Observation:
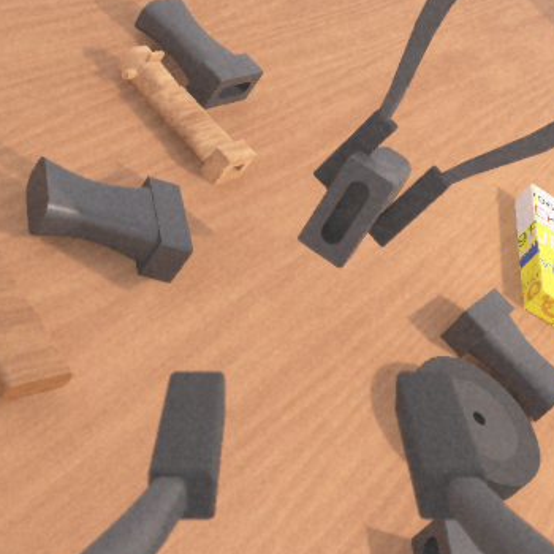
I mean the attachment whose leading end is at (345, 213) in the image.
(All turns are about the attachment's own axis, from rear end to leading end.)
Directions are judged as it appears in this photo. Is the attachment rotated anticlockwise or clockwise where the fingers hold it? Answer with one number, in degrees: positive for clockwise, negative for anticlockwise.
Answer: -13
